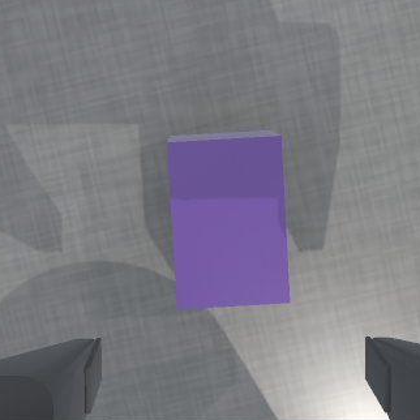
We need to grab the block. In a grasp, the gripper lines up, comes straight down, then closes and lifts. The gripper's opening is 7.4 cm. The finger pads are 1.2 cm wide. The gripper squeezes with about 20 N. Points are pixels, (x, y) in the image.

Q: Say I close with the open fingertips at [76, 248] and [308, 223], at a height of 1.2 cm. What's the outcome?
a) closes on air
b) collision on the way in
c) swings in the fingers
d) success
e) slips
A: d
